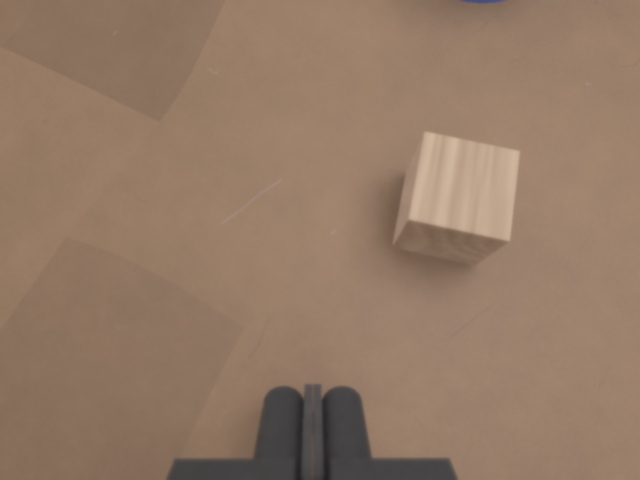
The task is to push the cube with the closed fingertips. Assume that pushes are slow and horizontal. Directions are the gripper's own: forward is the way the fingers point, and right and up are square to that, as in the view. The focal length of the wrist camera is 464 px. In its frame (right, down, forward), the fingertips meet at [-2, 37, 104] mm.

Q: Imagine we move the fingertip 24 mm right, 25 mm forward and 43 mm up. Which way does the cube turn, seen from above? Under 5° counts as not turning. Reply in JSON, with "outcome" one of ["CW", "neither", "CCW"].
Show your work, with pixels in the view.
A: The push goes from [312, 402] to [408, 196].
In the view, it goes mostly up.
The center of mass is at [451, 202]. Projected to the push's height, it's at [447, 207].
The push's line passes left of the center of mass.
Pushing up, left of the center of mass, turns it clockwise.
Answer: {"outcome": "CW"}
